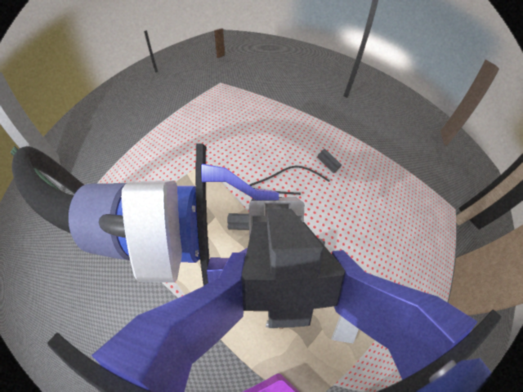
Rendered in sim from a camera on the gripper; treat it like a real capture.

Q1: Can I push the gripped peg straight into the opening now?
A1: Yes. It's lined up and straight, so guide it straight in.
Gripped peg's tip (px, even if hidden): x=278, y=233
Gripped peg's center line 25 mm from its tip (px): x=281, y=246
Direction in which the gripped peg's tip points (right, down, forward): [0.02, -0.07, 1.00]

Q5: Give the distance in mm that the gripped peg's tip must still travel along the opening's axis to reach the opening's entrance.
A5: Can't tell exactly at this size: roughly 4 to 19 mm. A closer look would help.
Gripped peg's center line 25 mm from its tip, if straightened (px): x=281, y=246
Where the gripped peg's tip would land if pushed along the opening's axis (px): x=277, y=228
